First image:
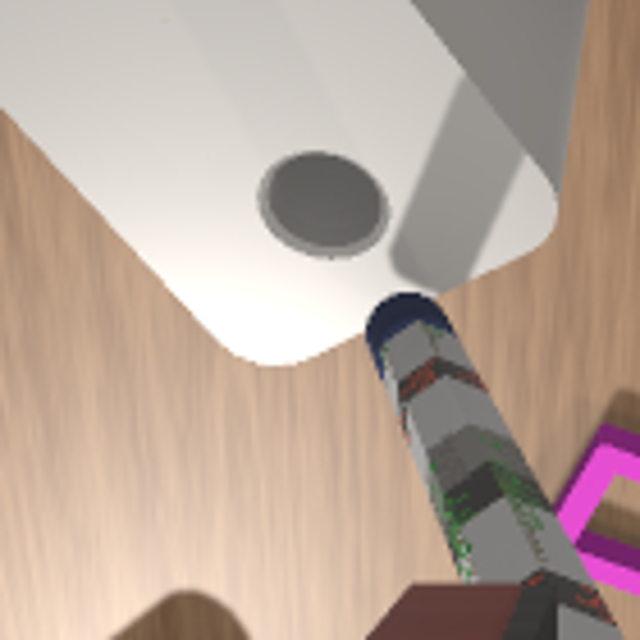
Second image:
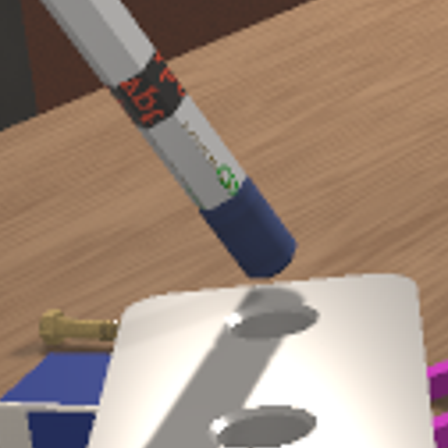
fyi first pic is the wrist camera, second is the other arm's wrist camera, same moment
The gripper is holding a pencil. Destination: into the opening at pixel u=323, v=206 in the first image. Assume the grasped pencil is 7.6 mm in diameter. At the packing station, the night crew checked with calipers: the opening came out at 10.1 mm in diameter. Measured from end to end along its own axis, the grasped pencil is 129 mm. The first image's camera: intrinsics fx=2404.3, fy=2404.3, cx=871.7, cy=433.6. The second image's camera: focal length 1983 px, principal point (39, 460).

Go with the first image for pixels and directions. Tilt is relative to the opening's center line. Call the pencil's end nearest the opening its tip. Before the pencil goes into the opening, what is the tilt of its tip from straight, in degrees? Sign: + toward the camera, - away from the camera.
-28°
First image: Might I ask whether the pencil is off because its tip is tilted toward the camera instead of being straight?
No
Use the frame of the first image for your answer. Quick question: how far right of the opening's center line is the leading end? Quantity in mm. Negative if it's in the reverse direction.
9.7
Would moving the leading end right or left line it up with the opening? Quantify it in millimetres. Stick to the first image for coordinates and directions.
Left, 9.7 mm
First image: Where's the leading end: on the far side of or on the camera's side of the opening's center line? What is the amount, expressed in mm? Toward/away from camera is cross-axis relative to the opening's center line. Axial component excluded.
Far side, 9.5 mm
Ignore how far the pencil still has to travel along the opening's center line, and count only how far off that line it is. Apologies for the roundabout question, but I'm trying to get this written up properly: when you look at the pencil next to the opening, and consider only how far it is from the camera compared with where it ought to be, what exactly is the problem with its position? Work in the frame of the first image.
It's too far from the camera
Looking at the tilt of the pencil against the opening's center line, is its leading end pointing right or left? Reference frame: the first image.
Left
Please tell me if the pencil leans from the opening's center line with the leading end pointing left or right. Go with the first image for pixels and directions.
Left
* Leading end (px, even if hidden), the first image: (406, 330)
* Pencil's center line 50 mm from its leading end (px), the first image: (477, 479)
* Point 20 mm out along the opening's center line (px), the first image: (285, 344)
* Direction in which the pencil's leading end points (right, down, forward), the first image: [-0.28, -0.26, 0.92]
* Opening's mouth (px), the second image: (270, 320)
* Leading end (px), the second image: (274, 263)
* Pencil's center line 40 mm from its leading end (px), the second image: (97, 23)
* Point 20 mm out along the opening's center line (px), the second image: (253, 162)
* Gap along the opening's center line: 2.5 mm
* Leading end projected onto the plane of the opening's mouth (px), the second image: (276, 282)
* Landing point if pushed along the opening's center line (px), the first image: (410, 313)
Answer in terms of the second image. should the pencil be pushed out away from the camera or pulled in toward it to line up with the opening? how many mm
pulled in toward the camera, 13.6 mm
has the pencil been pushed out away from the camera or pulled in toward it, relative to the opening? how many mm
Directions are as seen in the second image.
pushed out away from the camera, 13.6 mm
